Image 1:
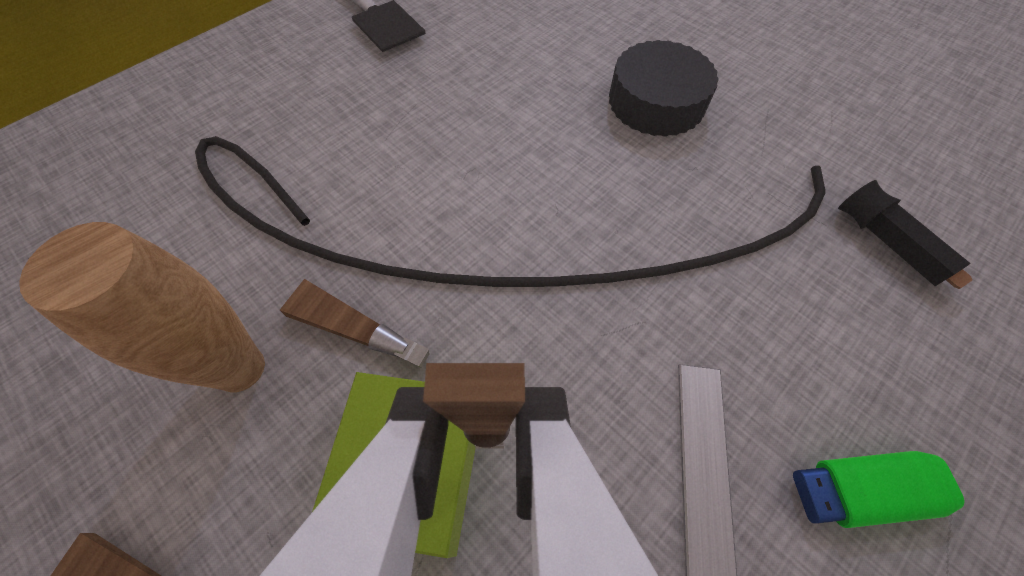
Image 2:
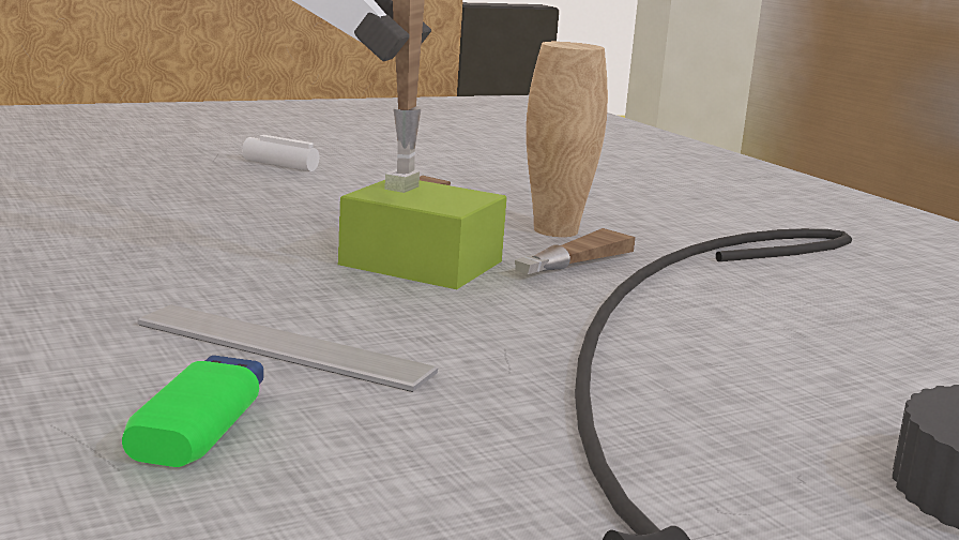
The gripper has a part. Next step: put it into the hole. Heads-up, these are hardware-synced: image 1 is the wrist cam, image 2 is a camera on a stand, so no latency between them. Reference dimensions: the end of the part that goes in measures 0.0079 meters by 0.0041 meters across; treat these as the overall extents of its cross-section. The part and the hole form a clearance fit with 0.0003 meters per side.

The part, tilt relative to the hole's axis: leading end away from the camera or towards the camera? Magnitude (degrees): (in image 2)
towards, 0.6 deg
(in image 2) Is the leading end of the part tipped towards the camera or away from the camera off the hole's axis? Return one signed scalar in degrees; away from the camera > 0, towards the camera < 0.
-0.6
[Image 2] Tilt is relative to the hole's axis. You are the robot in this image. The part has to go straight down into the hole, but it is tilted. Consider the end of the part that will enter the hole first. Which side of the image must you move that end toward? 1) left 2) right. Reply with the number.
1
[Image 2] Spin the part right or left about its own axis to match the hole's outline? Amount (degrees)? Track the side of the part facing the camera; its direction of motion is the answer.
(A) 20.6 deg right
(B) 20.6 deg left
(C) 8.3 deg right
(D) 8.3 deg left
D
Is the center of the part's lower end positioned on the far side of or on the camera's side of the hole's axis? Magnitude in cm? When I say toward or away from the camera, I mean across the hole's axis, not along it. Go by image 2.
camera's side, 3.8 cm
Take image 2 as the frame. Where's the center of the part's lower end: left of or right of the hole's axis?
right
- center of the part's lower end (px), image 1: [490, 441]
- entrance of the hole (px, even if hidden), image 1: [365, 495]
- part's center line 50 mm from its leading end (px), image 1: [479, 400]
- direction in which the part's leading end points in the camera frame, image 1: [0.00, 0.45, 0.90]
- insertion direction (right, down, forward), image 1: [0.00, 0.48, 0.88]
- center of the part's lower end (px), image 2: [406, 171]
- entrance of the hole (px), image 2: [402, 171]
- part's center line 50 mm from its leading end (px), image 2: [408, 26]
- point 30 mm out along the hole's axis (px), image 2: [406, 93]
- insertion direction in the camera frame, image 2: [-0.07, 0.95, 0.30]
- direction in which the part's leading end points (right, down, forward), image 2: [-0.03, 0.96, 0.29]
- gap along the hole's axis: 0.9 cm
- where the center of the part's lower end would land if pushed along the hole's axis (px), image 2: [405, 196]
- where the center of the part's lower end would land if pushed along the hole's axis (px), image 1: [491, 446]
